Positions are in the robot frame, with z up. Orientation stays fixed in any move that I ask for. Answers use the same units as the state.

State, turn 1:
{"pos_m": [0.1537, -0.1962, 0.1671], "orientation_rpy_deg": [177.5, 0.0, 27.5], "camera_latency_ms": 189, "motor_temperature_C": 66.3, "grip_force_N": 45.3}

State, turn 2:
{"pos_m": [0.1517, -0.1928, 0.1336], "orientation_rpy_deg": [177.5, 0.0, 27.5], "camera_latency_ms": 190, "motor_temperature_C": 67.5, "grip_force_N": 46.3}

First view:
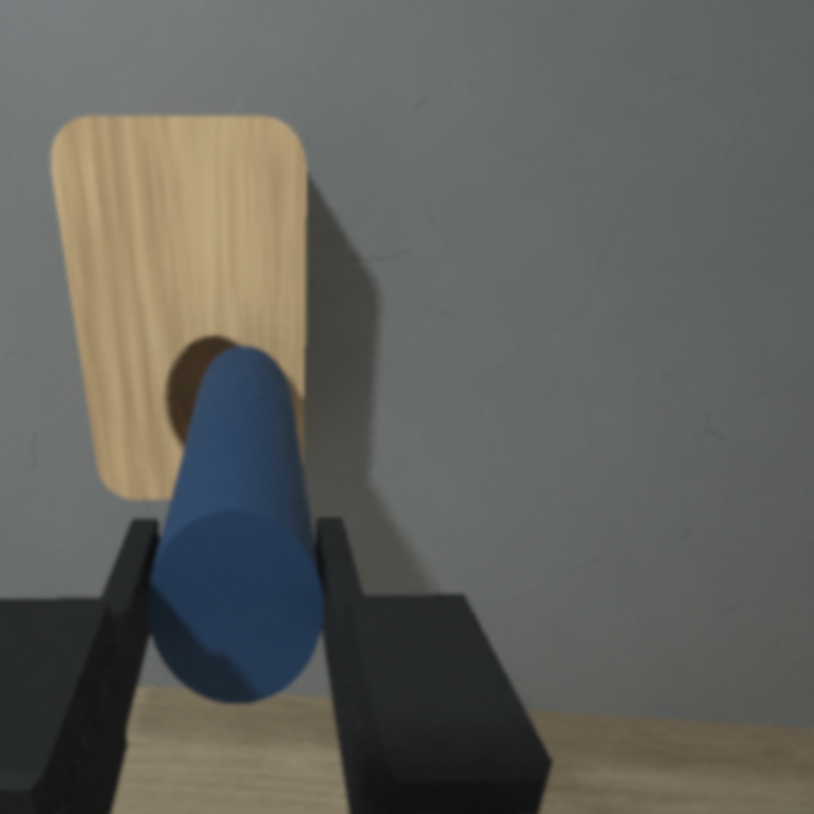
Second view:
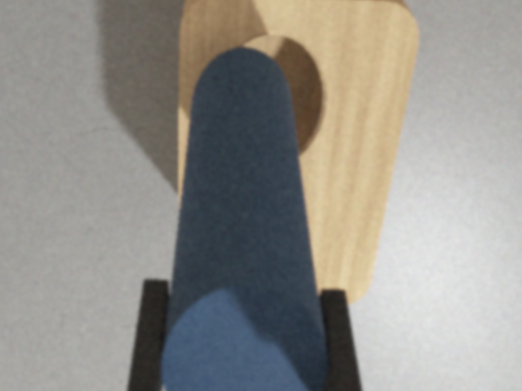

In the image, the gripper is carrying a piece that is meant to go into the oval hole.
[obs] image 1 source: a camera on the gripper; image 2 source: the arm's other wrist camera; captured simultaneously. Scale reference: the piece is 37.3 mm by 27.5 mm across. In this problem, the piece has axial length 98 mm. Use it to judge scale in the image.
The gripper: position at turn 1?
[0.1537, -0.1962, 0.1671]
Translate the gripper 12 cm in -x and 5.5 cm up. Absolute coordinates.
[0.0317, -0.1928, 0.1886]
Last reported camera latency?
190 ms
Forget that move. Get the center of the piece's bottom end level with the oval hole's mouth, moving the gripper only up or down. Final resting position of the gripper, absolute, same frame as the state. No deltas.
[0.1517, -0.1928, 0.1283]
